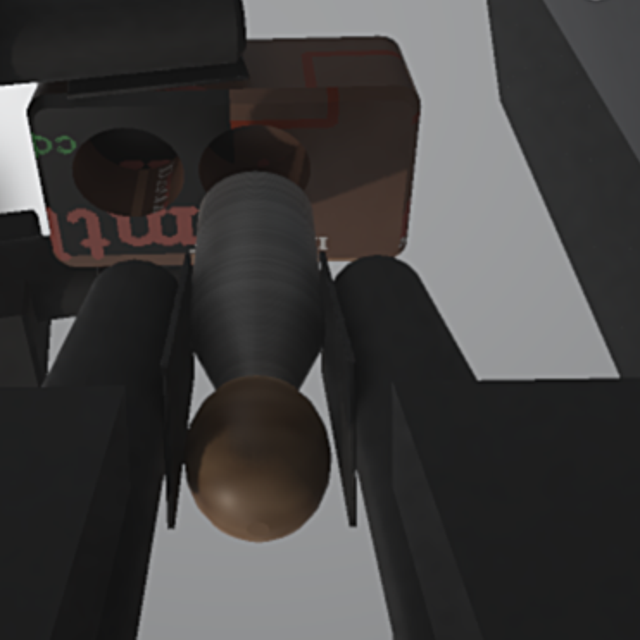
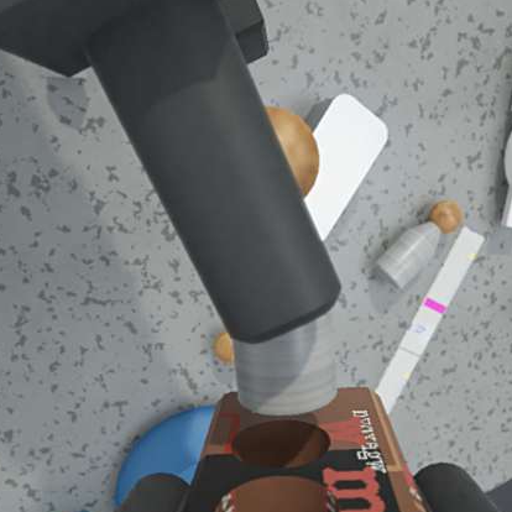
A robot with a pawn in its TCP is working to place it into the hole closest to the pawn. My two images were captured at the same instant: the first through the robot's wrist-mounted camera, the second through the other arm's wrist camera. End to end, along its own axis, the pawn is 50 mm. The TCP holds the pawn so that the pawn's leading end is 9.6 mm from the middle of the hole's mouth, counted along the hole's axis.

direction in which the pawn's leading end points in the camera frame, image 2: [0.06, 0.95, 0.31]

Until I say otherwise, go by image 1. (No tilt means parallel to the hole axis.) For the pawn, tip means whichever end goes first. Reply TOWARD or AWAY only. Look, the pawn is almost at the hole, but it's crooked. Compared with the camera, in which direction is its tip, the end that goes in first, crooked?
AWAY

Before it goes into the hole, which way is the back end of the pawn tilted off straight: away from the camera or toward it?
The back end is tilted 2° toward the camera.
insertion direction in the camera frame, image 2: [0.03, 0.95, 0.30]

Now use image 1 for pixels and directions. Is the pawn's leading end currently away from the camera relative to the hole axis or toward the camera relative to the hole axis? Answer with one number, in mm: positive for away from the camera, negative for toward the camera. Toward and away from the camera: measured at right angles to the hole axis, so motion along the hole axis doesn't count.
+1.7

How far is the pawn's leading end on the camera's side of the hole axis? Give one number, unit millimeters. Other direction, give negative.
-1.7

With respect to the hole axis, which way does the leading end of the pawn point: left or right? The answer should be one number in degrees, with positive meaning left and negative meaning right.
-1
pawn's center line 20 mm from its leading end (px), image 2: (279, 290)
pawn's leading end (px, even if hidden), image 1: (255, 216)
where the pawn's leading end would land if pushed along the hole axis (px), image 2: (289, 441)
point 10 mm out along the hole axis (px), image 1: (255, 209)
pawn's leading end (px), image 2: (287, 395)
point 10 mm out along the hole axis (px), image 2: (278, 393)
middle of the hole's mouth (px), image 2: (280, 442)
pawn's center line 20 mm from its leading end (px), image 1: (256, 310)
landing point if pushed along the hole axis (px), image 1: (254, 179)
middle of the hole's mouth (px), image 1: (254, 171)

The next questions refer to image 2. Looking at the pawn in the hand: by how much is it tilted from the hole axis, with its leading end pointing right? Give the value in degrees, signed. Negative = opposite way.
+2

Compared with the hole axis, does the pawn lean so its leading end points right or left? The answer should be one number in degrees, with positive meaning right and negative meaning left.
+2
